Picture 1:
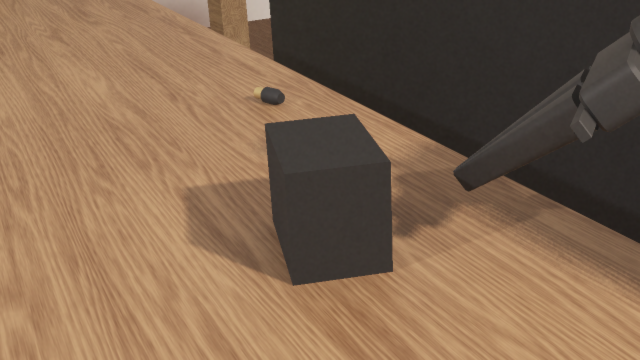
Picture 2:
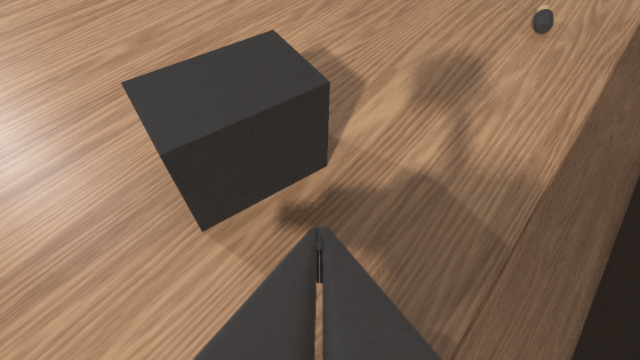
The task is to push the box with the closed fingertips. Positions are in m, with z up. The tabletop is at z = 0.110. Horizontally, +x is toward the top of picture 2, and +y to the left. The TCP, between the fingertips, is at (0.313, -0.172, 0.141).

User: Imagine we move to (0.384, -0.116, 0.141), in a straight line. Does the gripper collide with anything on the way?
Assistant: Yes

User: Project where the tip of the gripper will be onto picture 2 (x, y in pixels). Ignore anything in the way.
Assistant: (222, 131)

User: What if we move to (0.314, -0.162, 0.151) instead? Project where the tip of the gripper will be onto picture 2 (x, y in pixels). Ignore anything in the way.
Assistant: (296, 230)

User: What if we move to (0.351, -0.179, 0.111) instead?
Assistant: (330, 207)
